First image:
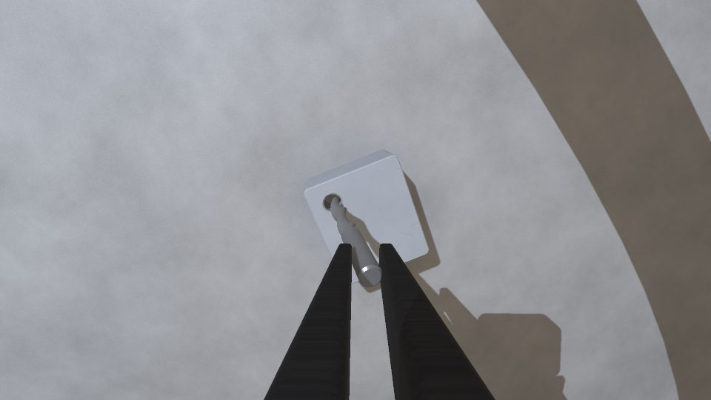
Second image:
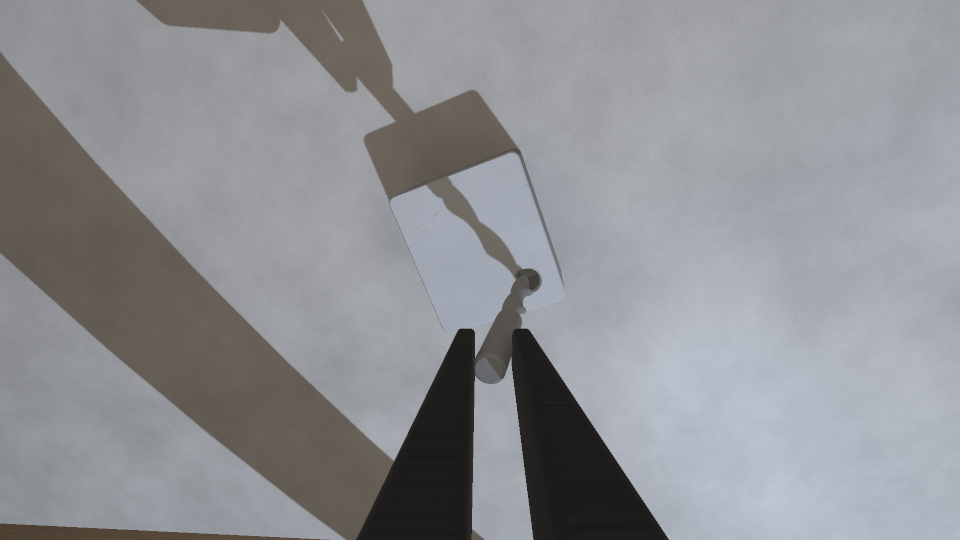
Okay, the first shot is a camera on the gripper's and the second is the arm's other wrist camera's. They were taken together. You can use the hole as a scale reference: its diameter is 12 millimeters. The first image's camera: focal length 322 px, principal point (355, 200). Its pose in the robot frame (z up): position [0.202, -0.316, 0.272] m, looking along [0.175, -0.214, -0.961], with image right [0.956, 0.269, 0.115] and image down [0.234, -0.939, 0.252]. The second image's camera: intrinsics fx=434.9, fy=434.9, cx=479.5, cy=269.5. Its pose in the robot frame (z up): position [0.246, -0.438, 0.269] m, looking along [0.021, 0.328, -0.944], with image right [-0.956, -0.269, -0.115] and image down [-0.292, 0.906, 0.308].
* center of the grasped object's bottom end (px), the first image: (335, 204)
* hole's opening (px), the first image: (333, 203)
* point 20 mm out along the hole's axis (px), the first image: (334, 212)
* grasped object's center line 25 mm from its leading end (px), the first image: (342, 217)
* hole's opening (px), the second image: (527, 280)
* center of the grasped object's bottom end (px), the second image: (524, 284)
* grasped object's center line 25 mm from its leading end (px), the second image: (517, 300)
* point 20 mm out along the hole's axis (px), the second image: (527, 294)
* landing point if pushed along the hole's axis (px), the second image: (524, 281)
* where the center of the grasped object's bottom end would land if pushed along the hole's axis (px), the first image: (335, 202)
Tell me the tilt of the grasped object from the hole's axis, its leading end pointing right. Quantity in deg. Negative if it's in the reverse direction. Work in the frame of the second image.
6
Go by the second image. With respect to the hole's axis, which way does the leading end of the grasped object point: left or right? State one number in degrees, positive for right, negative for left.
6
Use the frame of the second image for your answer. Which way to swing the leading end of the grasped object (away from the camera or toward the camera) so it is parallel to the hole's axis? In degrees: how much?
toward, 4°
